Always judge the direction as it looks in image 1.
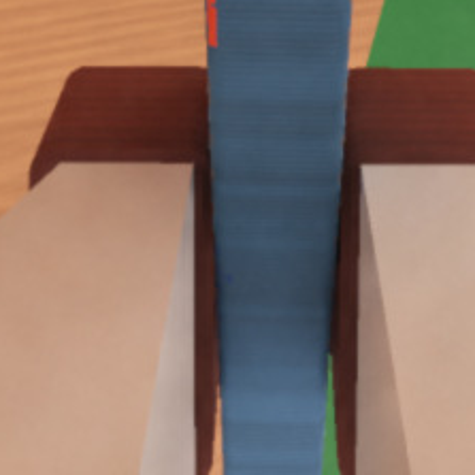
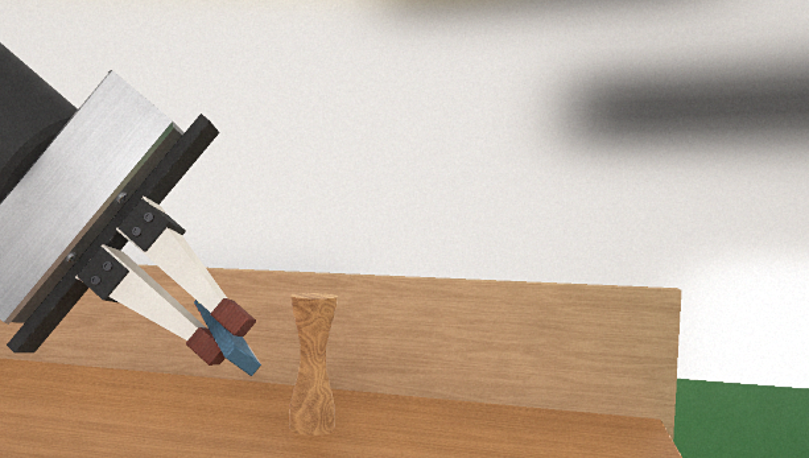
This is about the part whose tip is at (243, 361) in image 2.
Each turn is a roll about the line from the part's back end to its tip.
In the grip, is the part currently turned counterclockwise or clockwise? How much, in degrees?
clockwise, 1 degree

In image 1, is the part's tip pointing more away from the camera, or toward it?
away
